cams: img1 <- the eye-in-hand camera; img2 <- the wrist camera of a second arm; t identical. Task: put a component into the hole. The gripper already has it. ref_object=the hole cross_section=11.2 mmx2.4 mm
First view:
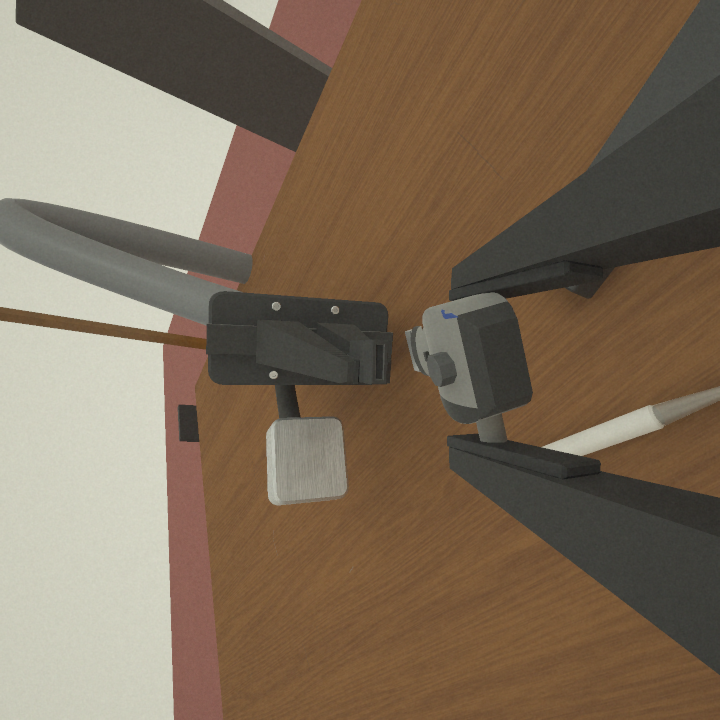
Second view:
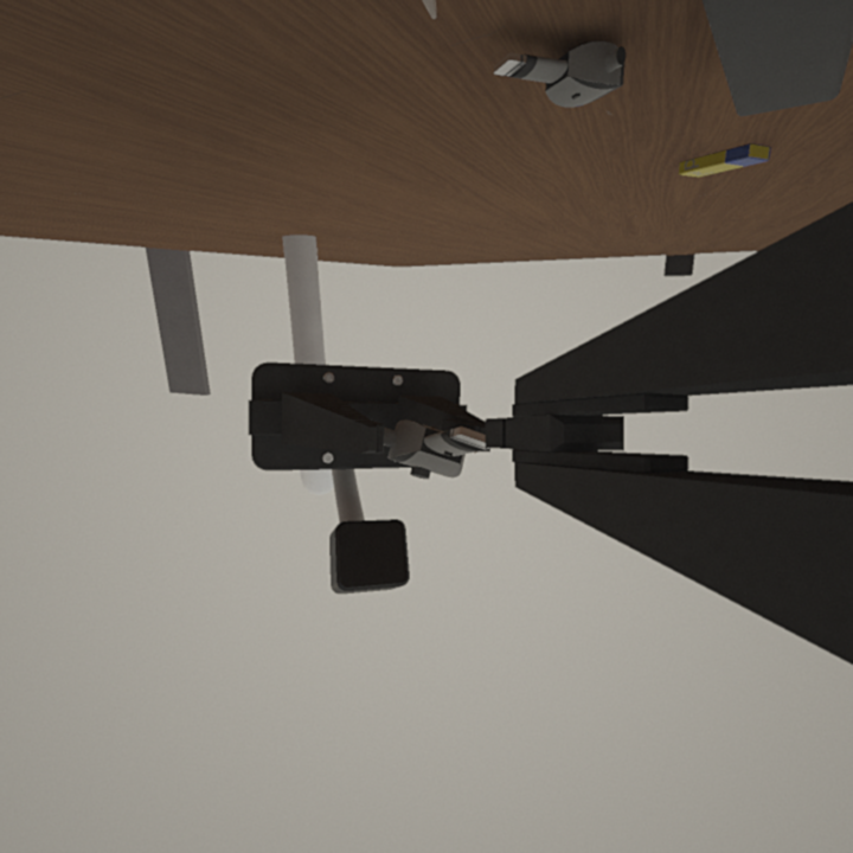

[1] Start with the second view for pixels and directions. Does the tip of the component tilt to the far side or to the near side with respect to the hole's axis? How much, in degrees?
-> far side, 3°
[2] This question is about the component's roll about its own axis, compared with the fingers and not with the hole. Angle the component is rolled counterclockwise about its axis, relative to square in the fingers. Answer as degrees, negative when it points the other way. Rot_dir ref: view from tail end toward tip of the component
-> 17
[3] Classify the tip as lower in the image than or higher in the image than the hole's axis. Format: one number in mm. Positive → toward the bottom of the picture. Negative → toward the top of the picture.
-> 0.9
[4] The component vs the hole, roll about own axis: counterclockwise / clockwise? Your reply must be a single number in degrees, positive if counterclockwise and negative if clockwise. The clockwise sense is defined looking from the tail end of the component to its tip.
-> 18
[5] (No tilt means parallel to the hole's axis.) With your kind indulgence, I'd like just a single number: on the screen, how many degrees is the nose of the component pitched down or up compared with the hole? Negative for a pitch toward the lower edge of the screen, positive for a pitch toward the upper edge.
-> +7°
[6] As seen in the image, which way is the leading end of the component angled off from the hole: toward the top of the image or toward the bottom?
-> top
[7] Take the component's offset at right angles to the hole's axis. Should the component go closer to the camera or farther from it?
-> Closer
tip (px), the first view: (412, 349)
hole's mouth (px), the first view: (379, 362)
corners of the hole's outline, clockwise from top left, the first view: (376, 344), (383, 345), (382, 379), (376, 379)
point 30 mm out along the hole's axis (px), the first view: (424, 365)
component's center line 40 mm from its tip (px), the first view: (490, 360)
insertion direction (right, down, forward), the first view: [-0.35, -0.04, 0.94]
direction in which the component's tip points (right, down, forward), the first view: [-0.23, -0.08, 0.97]
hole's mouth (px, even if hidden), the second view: (516, 433)
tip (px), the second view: (479, 437)
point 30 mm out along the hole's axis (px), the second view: (456, 433)
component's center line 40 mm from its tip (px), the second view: (419, 451)
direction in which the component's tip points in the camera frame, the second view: [0.40, -0.13, -0.91]
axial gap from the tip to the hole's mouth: 24.9 mm
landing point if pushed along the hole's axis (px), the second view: (533, 437)
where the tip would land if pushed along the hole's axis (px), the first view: (377, 349)
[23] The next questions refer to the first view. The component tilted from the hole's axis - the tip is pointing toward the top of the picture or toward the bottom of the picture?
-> up
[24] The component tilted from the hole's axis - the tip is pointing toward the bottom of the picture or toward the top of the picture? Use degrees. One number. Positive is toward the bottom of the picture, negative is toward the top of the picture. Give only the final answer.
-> -3
